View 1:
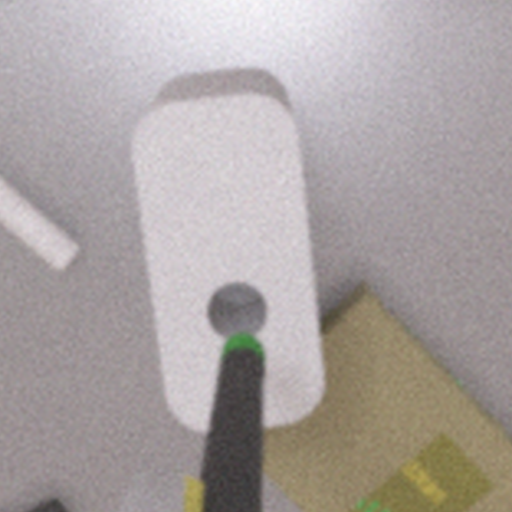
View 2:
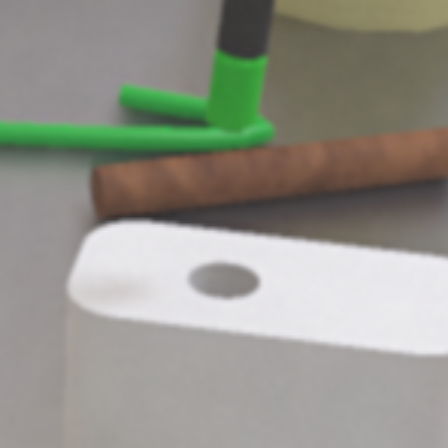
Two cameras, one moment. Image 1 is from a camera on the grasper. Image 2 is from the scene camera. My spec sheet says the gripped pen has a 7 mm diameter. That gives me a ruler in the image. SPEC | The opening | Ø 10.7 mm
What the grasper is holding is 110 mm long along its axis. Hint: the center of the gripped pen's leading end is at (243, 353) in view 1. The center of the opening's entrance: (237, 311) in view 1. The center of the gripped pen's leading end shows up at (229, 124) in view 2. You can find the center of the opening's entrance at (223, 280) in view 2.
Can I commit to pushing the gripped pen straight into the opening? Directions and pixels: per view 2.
No. Swing the gripped pen's back end 4.6 deg left, pivoting on its leading end. Then guide it straight in.
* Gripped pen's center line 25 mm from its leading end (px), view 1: (239, 389)
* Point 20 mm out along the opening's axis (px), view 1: (236, 343)
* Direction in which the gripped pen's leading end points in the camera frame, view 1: [0.02, -0.19, 0.98]
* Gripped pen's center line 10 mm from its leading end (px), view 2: (240, 55)
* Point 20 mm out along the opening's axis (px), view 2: (233, 151)
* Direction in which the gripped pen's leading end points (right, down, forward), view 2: [-0.12, 0.76, 0.64]
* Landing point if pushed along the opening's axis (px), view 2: (218, 283)
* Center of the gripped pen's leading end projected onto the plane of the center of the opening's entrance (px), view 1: (243, 314)

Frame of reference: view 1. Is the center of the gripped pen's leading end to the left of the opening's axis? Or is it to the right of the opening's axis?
Right

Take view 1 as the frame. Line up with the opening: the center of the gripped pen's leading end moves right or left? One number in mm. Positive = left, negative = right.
1.1

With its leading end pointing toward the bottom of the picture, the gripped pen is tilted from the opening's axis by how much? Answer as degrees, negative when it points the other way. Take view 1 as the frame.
4.5

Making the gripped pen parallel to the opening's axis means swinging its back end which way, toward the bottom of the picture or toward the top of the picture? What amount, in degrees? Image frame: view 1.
4.5 deg down
